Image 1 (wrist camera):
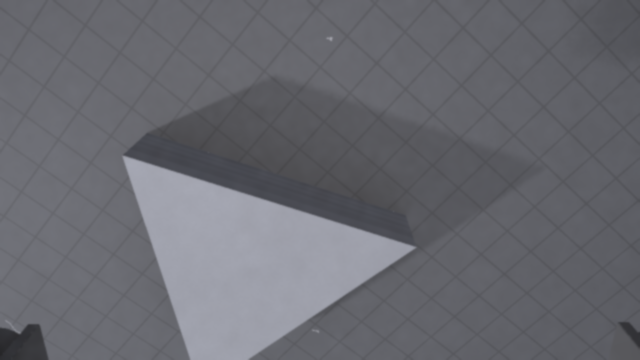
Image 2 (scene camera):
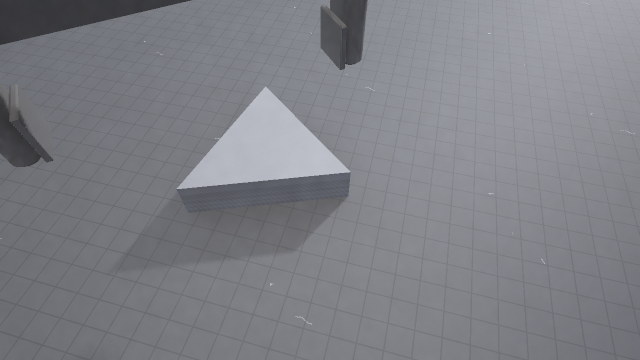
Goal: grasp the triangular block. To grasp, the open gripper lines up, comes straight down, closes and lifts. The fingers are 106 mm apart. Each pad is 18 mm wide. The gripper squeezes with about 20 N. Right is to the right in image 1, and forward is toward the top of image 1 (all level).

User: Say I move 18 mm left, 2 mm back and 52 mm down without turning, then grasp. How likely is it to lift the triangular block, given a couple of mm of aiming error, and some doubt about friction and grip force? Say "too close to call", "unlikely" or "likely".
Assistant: likely

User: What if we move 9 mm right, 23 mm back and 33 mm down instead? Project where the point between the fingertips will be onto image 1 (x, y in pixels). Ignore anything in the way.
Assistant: (361, 345)

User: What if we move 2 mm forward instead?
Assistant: (327, 349)
